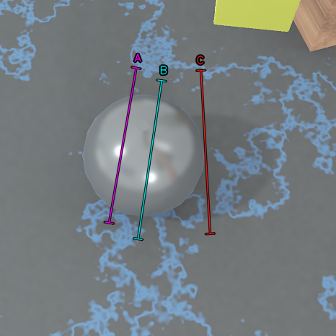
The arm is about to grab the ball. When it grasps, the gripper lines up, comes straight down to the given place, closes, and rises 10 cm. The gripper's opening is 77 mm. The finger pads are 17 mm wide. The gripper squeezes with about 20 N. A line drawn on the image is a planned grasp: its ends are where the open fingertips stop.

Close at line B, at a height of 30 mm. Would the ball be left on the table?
No.
